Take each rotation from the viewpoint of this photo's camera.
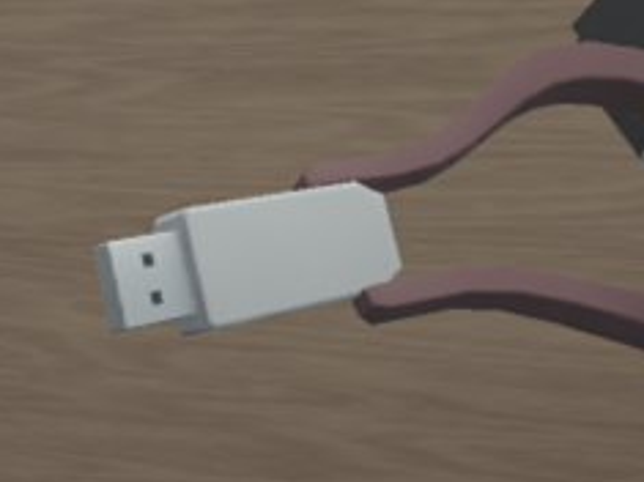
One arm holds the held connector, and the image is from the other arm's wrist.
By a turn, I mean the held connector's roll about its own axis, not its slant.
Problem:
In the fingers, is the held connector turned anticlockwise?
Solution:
no
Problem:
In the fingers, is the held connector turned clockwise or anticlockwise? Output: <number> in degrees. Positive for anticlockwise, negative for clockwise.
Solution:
-23.8
